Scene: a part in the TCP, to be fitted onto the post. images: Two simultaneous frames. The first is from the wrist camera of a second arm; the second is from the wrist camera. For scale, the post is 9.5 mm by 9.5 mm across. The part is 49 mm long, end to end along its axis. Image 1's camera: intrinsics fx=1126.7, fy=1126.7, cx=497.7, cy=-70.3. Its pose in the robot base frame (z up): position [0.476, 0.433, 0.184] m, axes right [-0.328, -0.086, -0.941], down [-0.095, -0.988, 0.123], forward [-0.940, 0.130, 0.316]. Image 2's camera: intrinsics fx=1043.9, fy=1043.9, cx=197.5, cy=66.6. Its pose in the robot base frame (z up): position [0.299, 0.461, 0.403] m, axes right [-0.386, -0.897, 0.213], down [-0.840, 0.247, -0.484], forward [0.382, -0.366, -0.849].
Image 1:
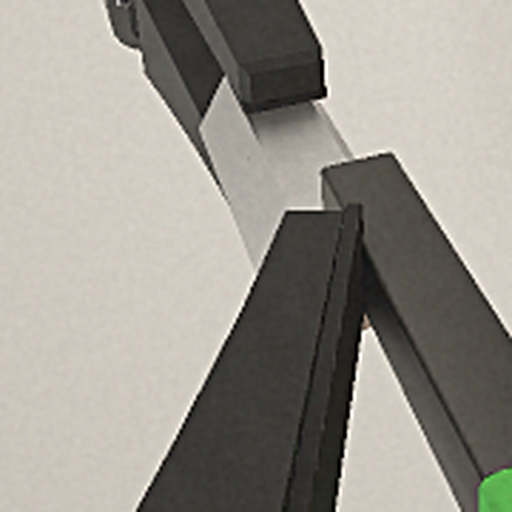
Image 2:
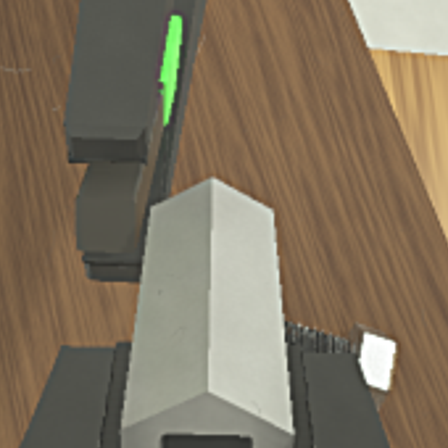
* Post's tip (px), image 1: (359, 191)
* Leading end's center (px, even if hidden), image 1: (344, 280)
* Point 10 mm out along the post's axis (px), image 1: (336, 150)
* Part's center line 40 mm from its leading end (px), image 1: (273, 140)
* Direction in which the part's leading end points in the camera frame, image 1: [0.41, 0.31, -0.86]
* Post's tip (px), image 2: (105, 225)
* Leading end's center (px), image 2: (211, 238)
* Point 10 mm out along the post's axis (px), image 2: (95, 259)
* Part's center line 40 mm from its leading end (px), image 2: (207, 415)
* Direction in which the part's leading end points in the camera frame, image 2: [0.02, -0.35, 0.94]
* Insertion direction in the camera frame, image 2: [0.06, -0.35, 0.93]
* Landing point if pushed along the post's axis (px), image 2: (212, 223)
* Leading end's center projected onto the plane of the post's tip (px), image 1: (355, 302)
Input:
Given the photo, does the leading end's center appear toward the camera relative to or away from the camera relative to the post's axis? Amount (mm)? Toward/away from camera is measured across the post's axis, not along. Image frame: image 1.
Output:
Away, 15 mm
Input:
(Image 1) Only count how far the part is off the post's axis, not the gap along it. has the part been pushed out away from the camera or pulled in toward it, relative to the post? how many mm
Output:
pushed out away from the camera, 15 mm
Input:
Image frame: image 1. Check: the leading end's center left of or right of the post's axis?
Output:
Left
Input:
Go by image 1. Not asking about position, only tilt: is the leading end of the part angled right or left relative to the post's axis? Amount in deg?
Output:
Right, 1 degree
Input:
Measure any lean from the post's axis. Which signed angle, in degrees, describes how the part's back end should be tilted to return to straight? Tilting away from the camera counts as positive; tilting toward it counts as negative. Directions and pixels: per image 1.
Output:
-2°
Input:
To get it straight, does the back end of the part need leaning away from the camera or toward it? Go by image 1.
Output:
Toward the camera
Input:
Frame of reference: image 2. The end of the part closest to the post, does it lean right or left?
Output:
It leans left.
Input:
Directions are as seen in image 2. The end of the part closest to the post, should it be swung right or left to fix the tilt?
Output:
It should be swung right.
